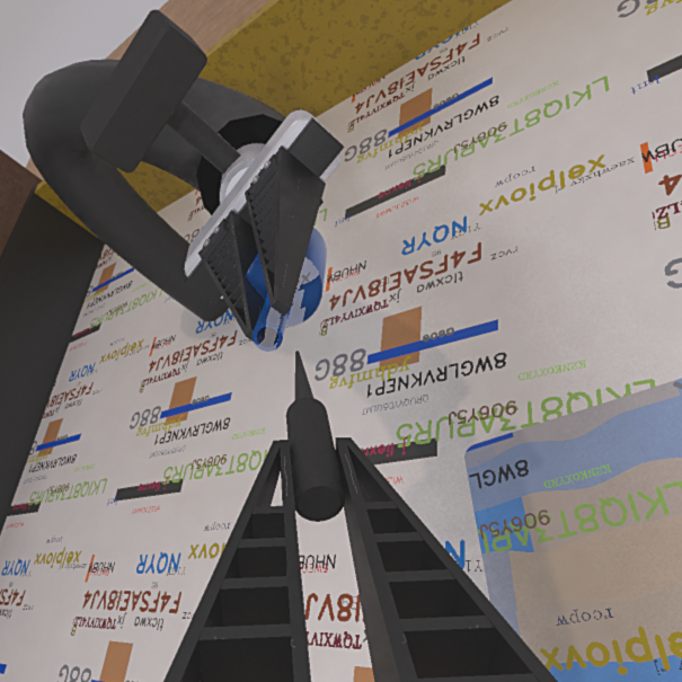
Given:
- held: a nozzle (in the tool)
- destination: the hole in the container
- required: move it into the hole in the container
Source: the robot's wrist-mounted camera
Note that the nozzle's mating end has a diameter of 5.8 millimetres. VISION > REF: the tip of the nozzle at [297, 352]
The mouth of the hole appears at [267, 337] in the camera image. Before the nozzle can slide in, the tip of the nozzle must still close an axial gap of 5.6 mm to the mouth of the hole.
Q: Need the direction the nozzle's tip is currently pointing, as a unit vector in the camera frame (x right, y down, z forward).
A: [-0.03, -0.42, 0.91]
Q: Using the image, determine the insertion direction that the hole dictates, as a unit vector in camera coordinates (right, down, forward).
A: [0.10, -0.42, 0.90]
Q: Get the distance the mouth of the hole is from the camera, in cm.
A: 18.6 cm
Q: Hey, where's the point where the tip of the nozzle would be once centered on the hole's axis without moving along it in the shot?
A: [265, 343]
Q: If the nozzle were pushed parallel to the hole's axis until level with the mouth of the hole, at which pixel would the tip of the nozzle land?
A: [298, 345]
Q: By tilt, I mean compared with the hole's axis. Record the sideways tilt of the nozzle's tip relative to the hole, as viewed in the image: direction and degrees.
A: Left, 7°
